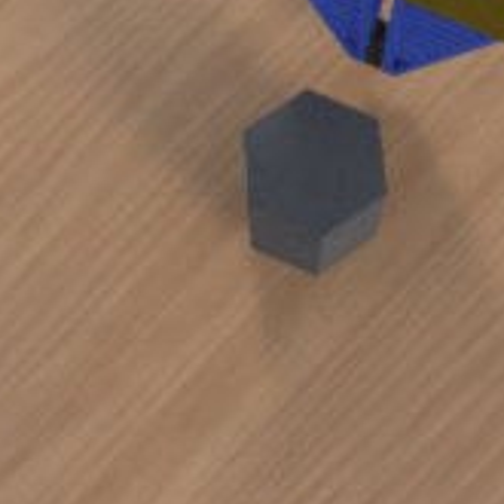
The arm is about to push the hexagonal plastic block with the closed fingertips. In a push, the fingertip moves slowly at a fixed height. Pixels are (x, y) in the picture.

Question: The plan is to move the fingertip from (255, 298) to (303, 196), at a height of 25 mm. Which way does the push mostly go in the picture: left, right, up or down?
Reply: up

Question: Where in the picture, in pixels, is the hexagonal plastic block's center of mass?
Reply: (312, 186)

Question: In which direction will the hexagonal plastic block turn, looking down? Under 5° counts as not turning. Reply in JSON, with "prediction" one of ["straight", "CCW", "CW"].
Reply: {"prediction": "straight"}
